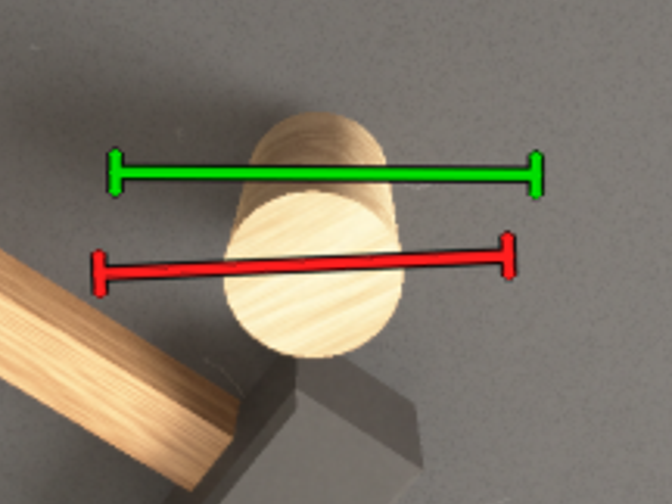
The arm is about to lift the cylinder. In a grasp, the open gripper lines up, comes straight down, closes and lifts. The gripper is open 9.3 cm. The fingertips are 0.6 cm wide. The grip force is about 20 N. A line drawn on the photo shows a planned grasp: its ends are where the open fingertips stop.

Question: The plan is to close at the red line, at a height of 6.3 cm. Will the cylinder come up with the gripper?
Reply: Yes.
